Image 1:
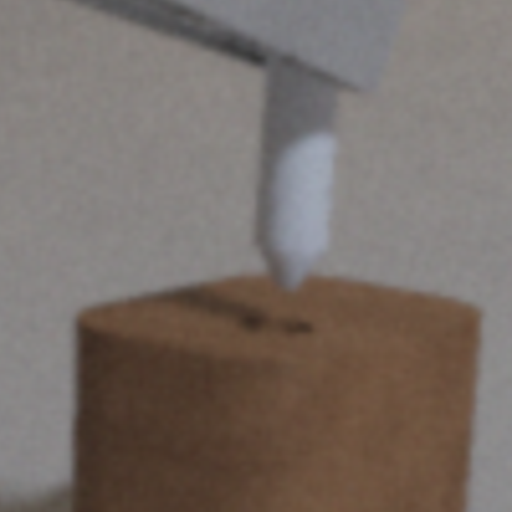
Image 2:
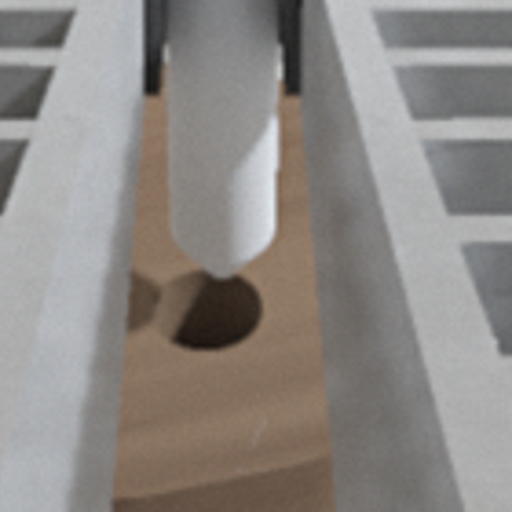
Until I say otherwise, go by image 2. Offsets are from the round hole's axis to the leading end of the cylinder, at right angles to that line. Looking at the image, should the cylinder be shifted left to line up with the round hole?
Yes
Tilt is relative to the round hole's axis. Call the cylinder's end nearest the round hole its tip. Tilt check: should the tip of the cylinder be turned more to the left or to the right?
right
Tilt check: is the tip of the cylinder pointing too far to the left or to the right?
left
